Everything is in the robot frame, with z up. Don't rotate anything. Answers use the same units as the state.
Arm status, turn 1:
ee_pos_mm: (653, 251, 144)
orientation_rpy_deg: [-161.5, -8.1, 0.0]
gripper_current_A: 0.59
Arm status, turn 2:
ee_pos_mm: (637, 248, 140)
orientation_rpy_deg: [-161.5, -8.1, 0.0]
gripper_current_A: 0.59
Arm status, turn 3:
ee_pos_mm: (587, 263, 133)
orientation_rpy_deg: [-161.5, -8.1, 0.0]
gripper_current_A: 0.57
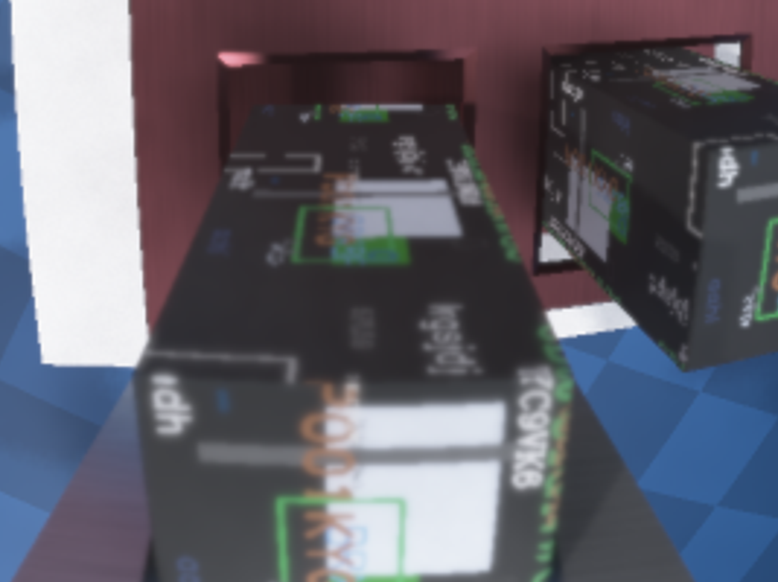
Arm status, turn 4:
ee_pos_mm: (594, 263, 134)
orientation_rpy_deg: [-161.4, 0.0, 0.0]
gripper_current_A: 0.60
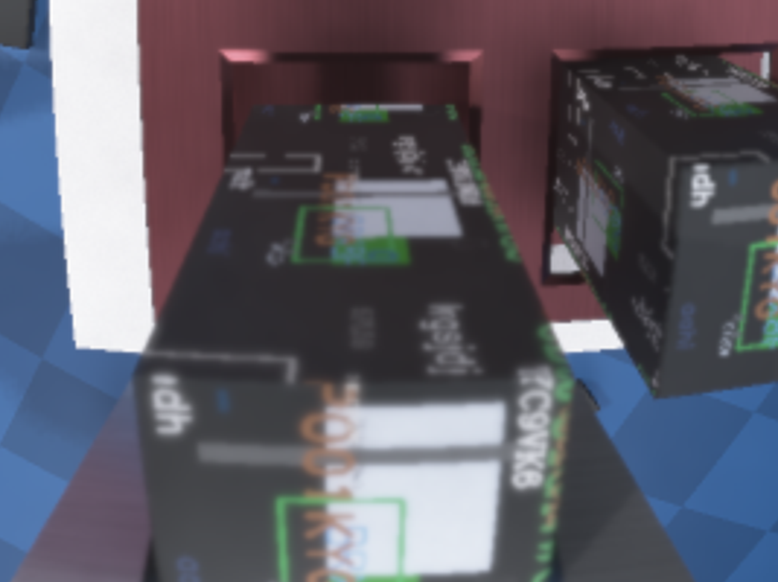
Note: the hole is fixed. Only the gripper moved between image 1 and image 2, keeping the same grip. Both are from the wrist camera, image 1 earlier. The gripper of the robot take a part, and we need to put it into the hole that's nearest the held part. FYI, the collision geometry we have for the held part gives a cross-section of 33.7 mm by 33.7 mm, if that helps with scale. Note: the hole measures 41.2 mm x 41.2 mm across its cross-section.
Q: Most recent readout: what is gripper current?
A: 0.60 A
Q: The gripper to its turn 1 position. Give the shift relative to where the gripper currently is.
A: (59, -12, 10)
